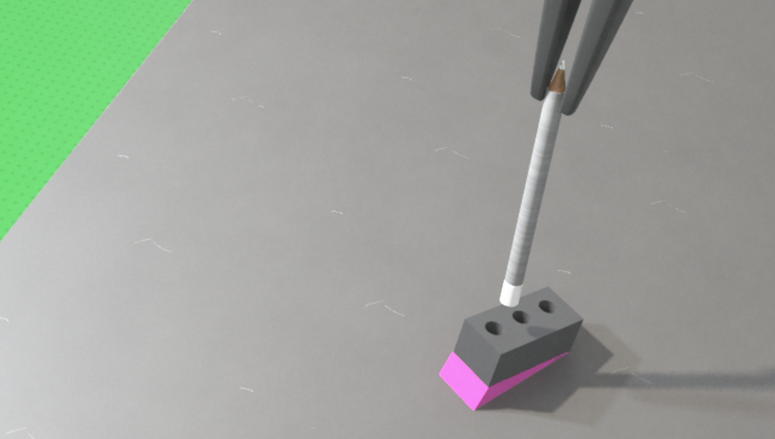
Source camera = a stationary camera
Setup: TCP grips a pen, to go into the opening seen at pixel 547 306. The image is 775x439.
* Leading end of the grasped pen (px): [509, 302]
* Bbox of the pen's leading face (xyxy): [501, 298, 516, 306]
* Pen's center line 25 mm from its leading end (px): [517, 265]
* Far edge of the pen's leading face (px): [510, 298]
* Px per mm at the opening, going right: 1.7
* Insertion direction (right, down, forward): [-0.24, 0.77, 0.59]
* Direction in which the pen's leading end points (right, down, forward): [-0.15, 0.84, 0.52]
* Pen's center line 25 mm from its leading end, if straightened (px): [521, 268]
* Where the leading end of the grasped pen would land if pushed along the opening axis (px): [500, 324]
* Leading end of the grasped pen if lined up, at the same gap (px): [556, 285]
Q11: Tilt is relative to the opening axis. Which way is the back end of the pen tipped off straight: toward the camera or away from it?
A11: The back end is tipped away from the camera.
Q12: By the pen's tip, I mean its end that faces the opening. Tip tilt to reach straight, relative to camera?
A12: 4° away from the camera.
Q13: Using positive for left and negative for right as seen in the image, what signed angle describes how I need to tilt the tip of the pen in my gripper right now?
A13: 7°
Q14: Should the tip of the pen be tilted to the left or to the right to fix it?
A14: The tip should be tilted to the left.
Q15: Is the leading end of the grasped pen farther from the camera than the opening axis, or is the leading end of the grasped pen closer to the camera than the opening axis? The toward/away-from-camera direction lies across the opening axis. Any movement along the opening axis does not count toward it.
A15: Closer
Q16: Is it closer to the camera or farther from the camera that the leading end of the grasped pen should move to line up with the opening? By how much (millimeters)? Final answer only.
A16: 31 mm farther
